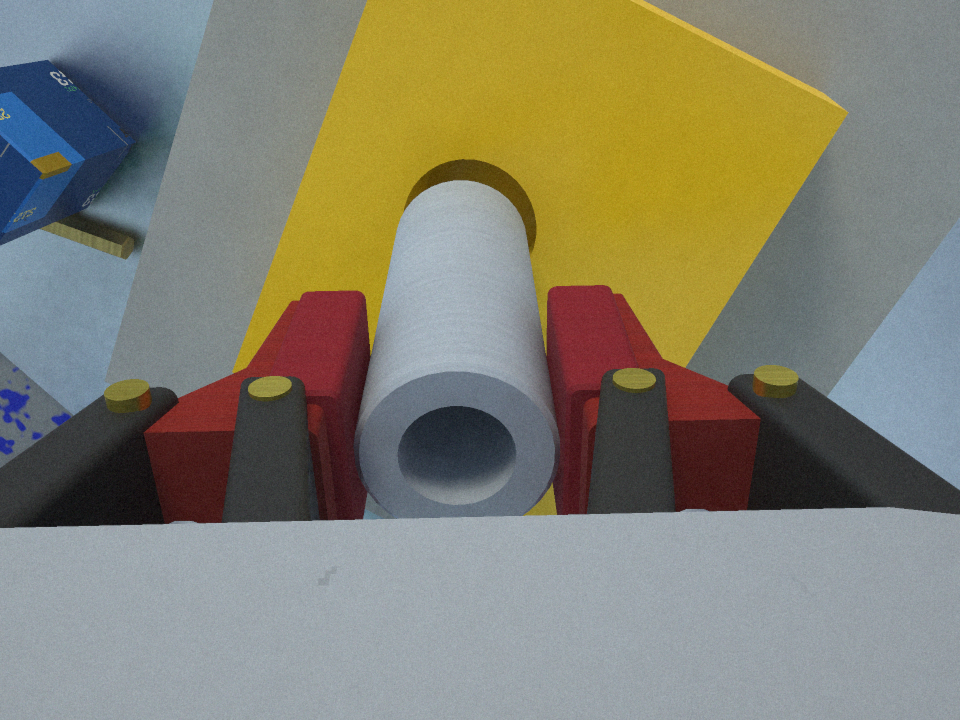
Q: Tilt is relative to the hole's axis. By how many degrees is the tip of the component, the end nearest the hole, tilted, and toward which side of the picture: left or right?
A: 11° to the left
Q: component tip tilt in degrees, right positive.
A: -11
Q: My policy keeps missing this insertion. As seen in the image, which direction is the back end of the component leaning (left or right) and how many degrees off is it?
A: Right, 11 degrees
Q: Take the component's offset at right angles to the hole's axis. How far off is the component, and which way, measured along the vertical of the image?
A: 1.2 mm toward the bottom
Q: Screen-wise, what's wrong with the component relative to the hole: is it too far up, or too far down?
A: It's too far down on the screen.
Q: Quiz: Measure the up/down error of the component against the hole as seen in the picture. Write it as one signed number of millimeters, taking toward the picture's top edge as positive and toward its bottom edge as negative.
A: -1.2 mm
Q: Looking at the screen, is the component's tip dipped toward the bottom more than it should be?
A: No
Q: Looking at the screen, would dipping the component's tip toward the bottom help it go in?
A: Yes
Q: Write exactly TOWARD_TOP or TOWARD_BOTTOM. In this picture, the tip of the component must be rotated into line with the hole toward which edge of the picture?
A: TOWARD_BOTTOM
